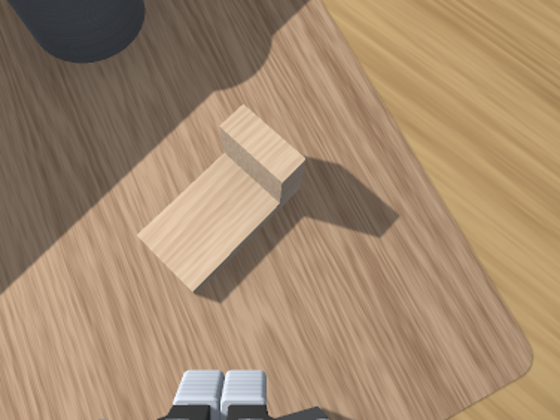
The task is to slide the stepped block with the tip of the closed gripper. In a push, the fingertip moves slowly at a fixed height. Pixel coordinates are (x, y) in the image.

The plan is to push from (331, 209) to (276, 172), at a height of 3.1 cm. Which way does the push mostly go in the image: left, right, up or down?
left

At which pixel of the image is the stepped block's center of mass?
(236, 191)

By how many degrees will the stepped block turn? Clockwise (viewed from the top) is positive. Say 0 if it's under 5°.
-20
